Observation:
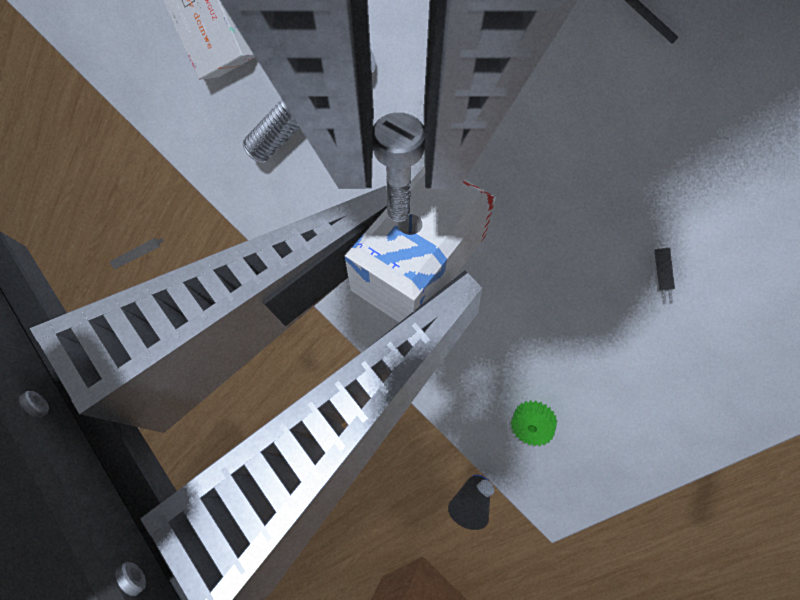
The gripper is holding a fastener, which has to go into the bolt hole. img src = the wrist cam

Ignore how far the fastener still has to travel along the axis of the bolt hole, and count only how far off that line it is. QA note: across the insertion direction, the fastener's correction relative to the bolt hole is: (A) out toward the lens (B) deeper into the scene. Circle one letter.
B
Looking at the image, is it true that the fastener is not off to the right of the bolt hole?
Yes
